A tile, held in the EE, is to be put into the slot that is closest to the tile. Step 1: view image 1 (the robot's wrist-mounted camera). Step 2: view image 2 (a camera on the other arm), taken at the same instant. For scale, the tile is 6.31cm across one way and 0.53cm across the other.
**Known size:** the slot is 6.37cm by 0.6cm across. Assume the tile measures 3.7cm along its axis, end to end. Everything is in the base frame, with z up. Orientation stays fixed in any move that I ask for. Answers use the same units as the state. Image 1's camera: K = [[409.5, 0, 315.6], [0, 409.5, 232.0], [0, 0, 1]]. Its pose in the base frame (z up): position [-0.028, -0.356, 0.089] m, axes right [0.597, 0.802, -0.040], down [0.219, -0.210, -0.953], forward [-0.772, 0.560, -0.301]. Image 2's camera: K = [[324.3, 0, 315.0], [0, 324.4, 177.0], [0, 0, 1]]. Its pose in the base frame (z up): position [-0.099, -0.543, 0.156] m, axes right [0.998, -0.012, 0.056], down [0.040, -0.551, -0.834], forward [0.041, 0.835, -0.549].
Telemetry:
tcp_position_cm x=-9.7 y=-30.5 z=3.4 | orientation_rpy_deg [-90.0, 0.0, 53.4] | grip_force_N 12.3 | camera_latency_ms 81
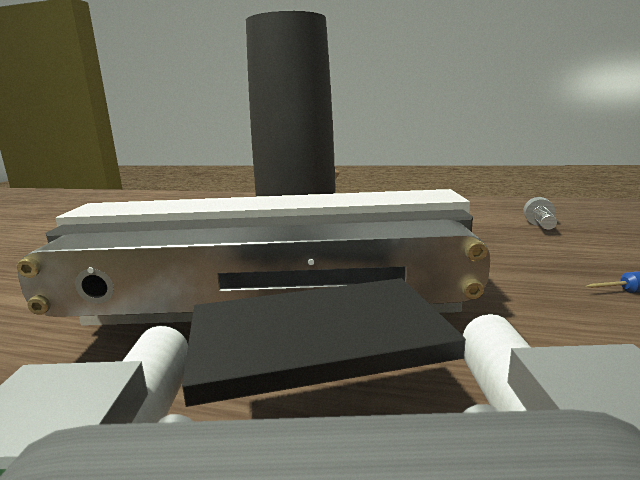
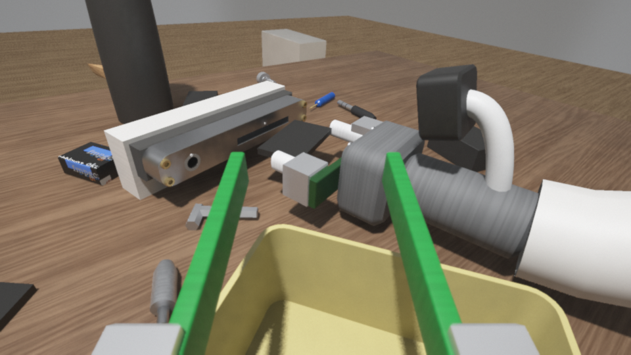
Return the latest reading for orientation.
[-90.0, 0.0, 53.4]
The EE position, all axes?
x=-9.7 y=-30.5 z=3.4
